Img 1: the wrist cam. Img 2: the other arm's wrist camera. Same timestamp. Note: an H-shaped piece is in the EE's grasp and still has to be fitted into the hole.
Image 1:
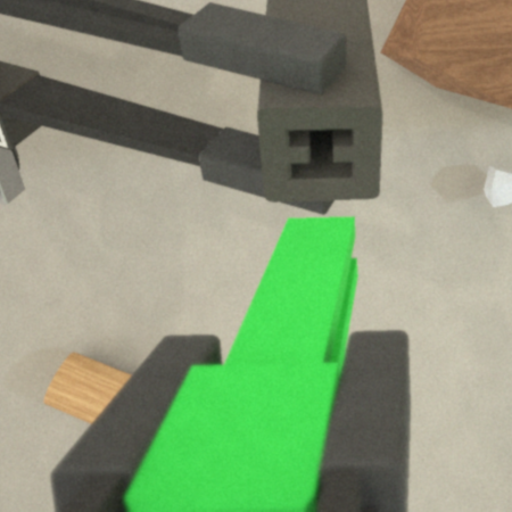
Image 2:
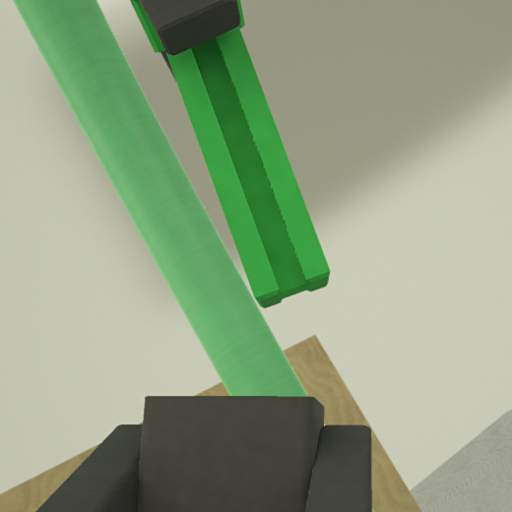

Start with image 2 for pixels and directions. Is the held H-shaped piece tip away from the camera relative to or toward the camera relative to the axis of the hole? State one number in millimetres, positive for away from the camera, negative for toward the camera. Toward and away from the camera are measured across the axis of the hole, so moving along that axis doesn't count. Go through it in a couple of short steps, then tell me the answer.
Image 2: tip at [294, 293], hole at [243, 402]
Image 1: tip at [324, 246], hole at [321, 156]
Let g be the gap along the axis, d the offset away from image 2's camera, and s the offset to the right in image 2
s ≈ 8.8 mm
In image 2 it looks 21.0 mm out along the axis: 1.0 g - 0.07 d = 21.0
In image 1 it looks 0.0 mm across the axis (right is positive): 0.99 d + 0.15 s = 0.0
Solving: g = 20.9 mm, d = -1.3 mm
=> -1.3

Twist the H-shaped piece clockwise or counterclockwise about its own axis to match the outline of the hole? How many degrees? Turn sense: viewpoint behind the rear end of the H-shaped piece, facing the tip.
Clockwise, 4°

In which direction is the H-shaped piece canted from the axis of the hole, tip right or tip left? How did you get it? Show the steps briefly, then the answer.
Tip at [294, 293]
50 mm back along its center line: [209, 61]
If it were straight, that would be at [301, 64]
The difference has a component of 91.2 px left
At about 4.92 px/mm, that's 91.2 / 4.92 = 18.5 mm
Its rear end leans asin(18.5 / 50) = 22° that way, so its tip points right
=> Right

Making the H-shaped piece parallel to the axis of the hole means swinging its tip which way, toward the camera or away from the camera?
Toward

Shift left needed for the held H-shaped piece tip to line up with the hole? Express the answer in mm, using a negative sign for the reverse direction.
8.8

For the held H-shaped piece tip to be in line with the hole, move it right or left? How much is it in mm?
Left, 8.8 mm
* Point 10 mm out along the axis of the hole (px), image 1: [322, 184]
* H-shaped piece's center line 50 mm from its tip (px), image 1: [285, 379]
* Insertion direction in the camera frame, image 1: [-0.12, -0.64, 0.76]
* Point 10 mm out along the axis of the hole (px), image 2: [246, 348]
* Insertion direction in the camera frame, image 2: [0.00, 0.97, -0.24]
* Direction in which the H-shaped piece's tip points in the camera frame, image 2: [0.35, 0.93, -0.09]
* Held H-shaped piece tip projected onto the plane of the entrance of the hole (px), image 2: [291, 402]
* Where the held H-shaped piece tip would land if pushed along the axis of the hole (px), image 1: [322, 184]
